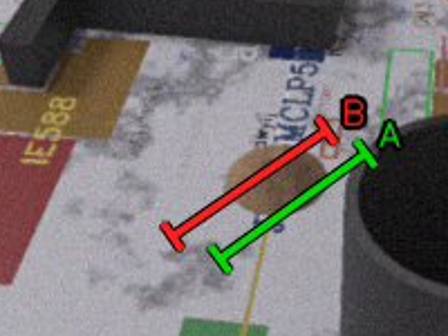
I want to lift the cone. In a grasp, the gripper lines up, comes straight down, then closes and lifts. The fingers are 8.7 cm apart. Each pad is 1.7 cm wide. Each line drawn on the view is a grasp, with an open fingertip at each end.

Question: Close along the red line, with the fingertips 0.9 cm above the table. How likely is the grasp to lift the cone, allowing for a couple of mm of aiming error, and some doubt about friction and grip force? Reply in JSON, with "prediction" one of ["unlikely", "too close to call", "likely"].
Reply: {"prediction": "unlikely"}
